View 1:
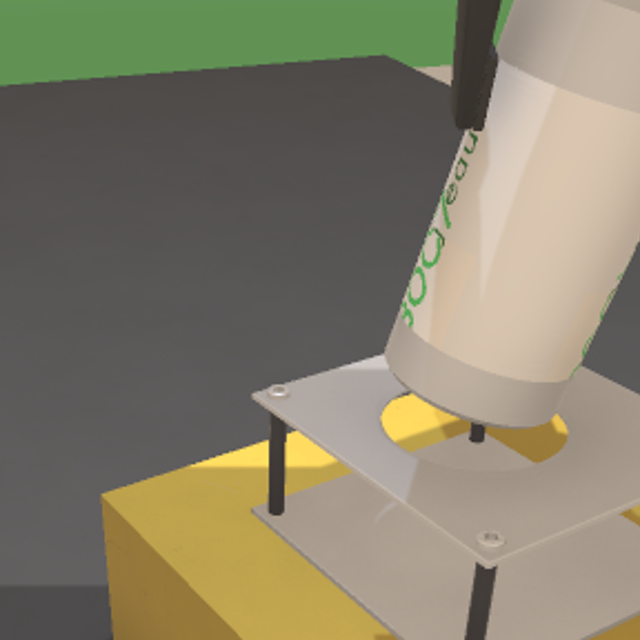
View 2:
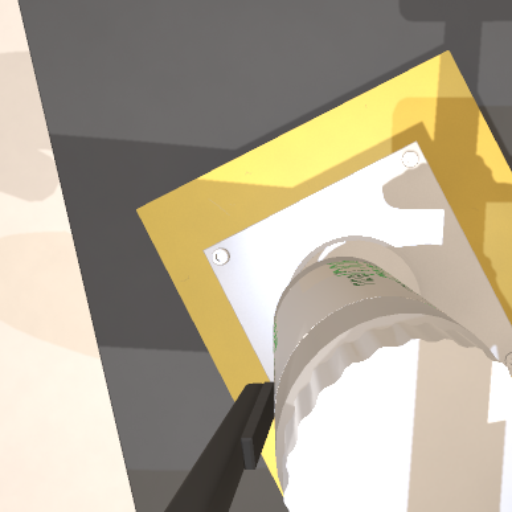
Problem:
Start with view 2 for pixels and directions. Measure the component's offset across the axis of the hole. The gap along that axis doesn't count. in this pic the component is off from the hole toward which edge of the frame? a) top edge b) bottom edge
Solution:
b
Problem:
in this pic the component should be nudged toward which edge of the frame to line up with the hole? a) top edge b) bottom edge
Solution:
a
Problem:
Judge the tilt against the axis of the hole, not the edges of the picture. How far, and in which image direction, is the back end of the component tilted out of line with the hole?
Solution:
15° to the right
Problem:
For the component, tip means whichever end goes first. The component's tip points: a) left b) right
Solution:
a
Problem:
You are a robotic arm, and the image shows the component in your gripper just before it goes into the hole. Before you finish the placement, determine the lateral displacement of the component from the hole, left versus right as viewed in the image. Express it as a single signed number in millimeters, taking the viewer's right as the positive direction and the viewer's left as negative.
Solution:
-4.0 mm
